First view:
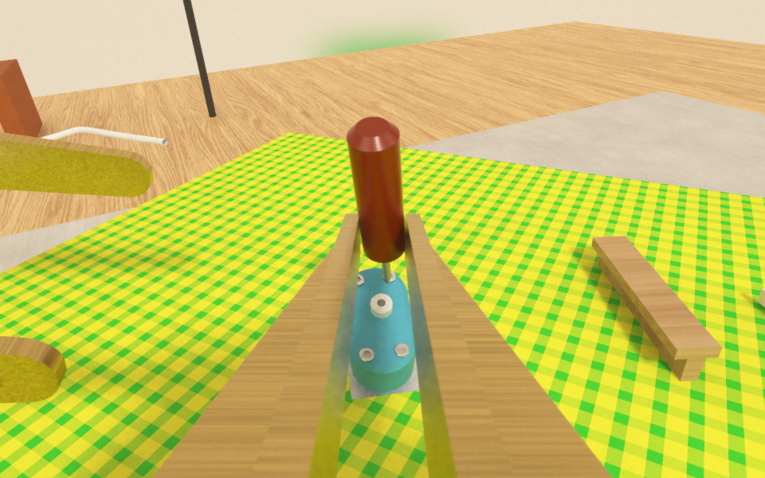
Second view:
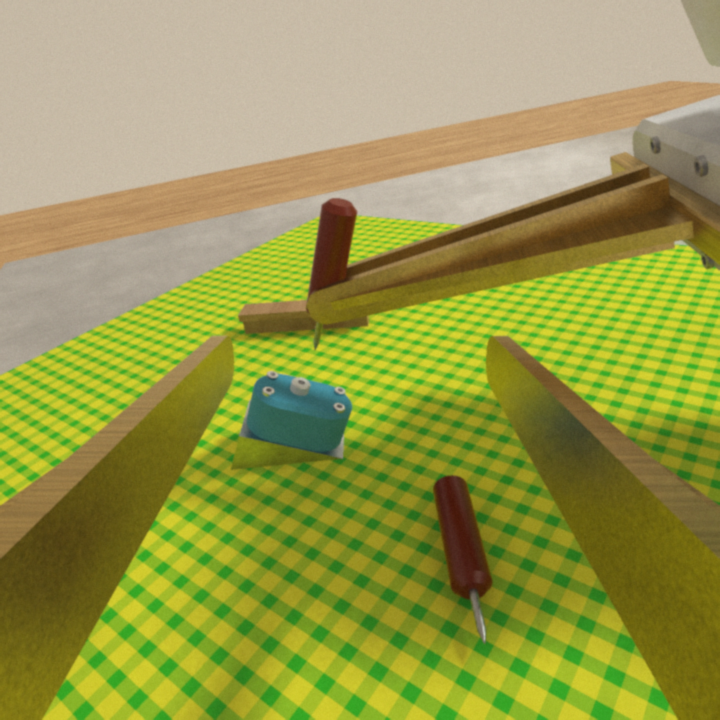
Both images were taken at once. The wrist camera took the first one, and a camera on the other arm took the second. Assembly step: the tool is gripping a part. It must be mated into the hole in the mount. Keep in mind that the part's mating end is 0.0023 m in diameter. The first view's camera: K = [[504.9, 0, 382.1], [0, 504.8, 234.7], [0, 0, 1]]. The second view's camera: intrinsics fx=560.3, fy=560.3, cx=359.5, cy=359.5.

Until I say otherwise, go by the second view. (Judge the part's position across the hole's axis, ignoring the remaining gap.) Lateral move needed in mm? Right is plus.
-1.6 mm
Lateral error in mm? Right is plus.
1.6 mm
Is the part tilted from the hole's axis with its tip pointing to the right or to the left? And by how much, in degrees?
right, 5.0°
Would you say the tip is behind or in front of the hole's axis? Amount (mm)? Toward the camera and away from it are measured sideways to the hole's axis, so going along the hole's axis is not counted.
behind, 1.7 mm
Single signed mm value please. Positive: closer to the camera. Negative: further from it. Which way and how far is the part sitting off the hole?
-1.7
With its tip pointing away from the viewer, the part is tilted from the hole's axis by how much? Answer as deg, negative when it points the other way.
3.6
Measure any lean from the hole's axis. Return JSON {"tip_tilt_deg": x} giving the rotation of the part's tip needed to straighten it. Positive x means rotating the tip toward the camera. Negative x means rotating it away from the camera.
{"tip_tilt_deg": 3.6}
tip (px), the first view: (387,283)
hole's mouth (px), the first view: (381,302)
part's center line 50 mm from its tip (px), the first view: (373,140)
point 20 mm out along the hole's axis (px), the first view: (381,266)
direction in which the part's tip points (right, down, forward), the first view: [0.07, 0.66, 0.74]
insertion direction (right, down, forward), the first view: [0.00, 0.60, 0.80]
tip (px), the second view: (315,350)
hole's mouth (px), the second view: (301,382)
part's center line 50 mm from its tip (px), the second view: (338,213)
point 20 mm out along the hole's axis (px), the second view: (314,335)
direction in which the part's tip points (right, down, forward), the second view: [-0.19, 0.81, 0.56]
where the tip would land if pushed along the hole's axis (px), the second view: (306,380)
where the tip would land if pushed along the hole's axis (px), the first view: (387,307)
